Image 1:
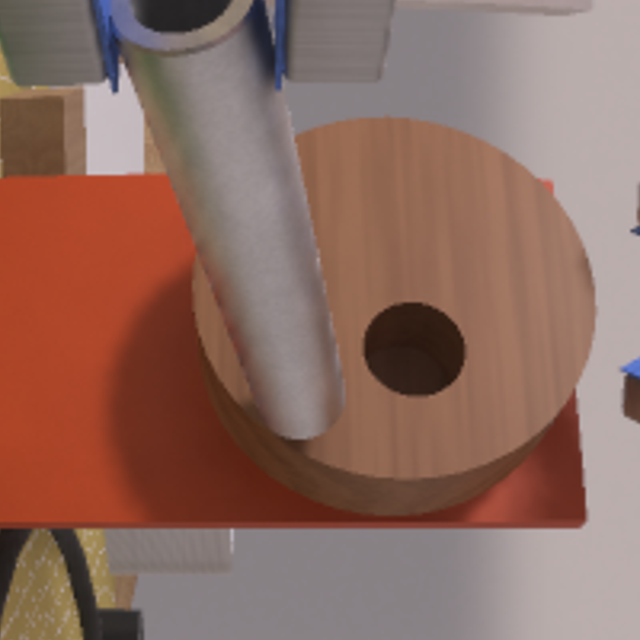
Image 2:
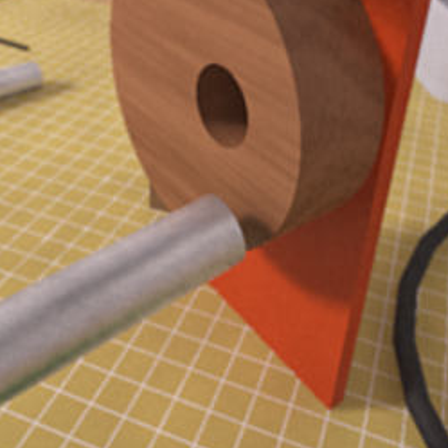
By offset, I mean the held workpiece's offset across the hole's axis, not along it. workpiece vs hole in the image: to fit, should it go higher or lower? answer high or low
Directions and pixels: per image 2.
high
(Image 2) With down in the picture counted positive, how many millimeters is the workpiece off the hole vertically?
24.1 mm
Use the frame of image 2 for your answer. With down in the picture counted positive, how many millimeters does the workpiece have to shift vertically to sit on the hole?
-24.1 mm
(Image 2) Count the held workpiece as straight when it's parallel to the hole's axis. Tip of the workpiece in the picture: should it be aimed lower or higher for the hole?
lower
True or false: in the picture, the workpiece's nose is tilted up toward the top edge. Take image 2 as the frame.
True
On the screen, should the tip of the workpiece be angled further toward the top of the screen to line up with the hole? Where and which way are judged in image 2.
No
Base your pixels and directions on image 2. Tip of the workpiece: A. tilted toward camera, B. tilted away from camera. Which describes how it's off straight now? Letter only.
A
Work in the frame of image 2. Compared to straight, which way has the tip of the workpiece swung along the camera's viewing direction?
Toward the camera
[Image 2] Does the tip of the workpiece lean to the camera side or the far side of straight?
It leans to the camera side, by 7°.
